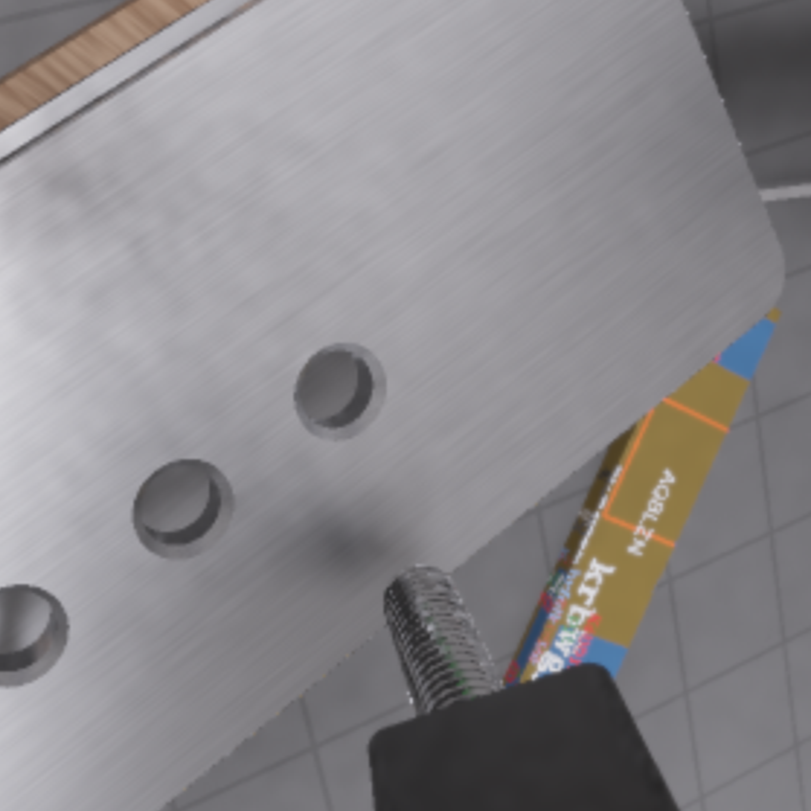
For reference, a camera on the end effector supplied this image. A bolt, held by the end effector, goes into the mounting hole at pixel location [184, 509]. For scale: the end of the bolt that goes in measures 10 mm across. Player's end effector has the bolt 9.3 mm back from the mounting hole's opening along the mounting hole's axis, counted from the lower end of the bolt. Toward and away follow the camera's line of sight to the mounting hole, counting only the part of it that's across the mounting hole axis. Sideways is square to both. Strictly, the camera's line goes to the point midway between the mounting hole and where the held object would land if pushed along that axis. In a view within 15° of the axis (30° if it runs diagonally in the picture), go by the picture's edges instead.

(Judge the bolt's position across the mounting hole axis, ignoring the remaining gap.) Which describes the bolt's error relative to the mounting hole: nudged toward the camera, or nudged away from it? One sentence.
It's nudged away from the camera.
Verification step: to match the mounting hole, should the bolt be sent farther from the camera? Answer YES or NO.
NO
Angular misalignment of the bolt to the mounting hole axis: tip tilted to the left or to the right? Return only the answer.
Right
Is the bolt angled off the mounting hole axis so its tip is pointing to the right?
Yes
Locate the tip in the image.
[419, 599]
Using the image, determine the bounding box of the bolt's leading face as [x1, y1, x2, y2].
[382, 564, 456, 633]
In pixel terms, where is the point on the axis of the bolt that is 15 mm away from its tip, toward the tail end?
[445, 665]
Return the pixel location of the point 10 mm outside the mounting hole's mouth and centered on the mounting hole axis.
[207, 540]
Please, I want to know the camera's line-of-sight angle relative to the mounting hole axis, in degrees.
26
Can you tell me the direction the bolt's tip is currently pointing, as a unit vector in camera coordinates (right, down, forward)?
[-0.04, -0.20, 0.98]
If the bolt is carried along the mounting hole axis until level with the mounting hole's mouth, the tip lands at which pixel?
[386, 569]
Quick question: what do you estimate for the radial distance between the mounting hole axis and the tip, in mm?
30.9
